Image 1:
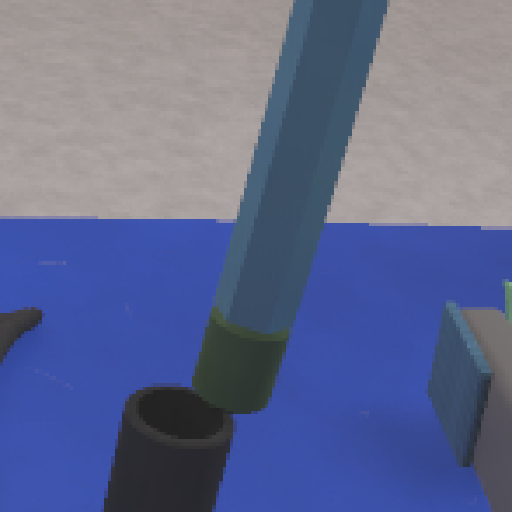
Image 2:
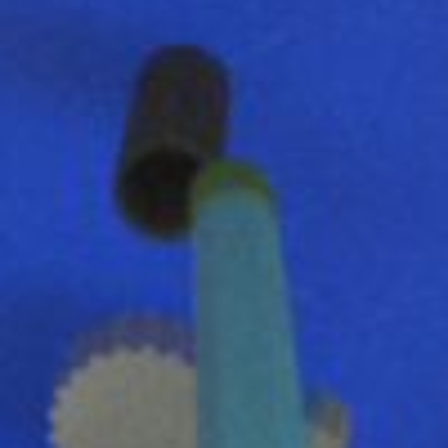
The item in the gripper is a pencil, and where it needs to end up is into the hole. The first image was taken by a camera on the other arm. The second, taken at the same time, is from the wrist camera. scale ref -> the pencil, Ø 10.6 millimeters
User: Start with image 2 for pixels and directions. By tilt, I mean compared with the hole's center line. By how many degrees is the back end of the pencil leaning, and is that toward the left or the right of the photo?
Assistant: 3°, toward the right.
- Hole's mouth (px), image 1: [180, 413]
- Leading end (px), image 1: [228, 396]
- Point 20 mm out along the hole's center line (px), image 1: [212, 275]
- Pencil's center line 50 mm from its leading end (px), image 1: [332, 33]
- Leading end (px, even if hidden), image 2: [231, 193]
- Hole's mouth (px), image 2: [166, 190]
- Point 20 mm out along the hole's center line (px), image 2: [158, 247]
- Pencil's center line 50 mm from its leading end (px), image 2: [245, 364]
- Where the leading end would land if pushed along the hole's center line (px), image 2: [231, 192]
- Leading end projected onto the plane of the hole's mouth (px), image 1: [227, 399]
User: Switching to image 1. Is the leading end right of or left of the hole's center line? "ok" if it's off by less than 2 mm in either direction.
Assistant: Right
